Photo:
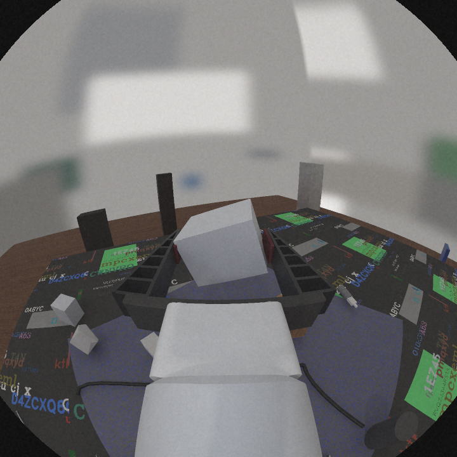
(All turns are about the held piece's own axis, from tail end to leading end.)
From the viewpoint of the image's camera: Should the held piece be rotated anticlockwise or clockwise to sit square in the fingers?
Clockwise
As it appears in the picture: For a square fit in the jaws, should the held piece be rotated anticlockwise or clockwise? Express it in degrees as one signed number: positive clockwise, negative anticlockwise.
19.5
